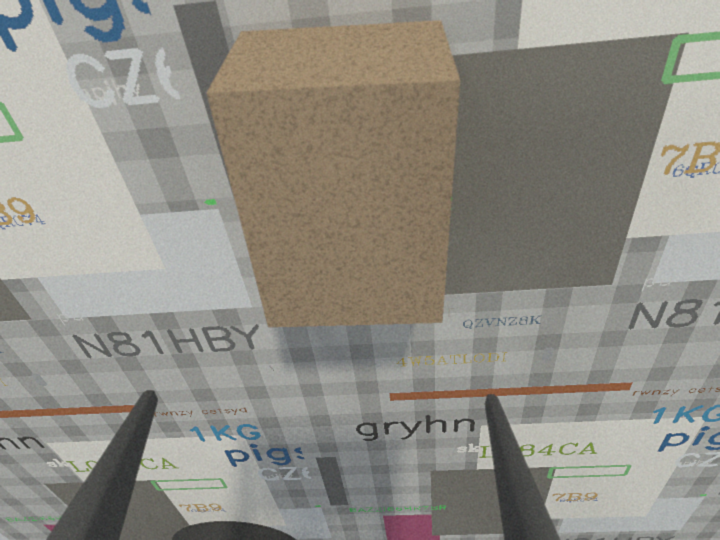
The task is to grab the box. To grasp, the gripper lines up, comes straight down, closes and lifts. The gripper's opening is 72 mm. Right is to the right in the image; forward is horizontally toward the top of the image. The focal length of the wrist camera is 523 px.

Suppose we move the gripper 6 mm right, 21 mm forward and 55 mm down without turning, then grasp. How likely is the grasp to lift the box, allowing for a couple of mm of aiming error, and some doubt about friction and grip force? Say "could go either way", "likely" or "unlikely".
likely
